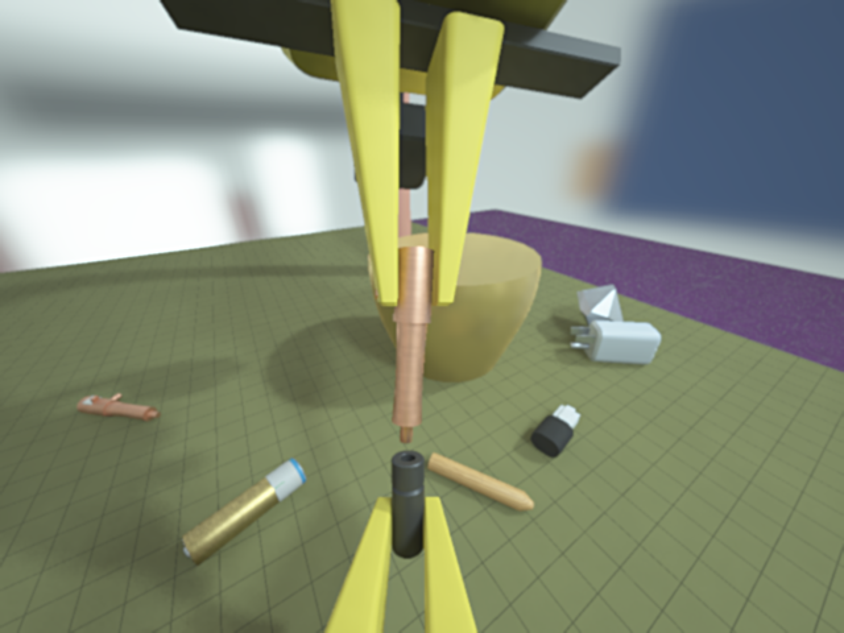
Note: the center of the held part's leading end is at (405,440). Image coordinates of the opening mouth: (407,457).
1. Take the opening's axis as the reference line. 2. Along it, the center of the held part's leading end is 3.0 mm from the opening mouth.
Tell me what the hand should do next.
Tilt the held part's back end 3° left, pivoting on its leading end. Shift the held part 0.6 mm right and 3.9 mm to the near side. Then push it straight in.

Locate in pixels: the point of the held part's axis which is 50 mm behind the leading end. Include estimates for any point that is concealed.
(414,273)

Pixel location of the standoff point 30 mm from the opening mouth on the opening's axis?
(407,353)

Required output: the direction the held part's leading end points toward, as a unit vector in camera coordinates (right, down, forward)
[-0.05, 1.00, 0.03]

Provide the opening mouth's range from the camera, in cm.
9.5 cm

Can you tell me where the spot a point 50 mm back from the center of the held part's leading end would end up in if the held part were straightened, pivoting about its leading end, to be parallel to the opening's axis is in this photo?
(405,272)

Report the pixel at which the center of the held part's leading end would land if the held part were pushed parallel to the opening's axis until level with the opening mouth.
(405,450)

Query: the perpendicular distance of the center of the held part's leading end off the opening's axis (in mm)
3.9 mm
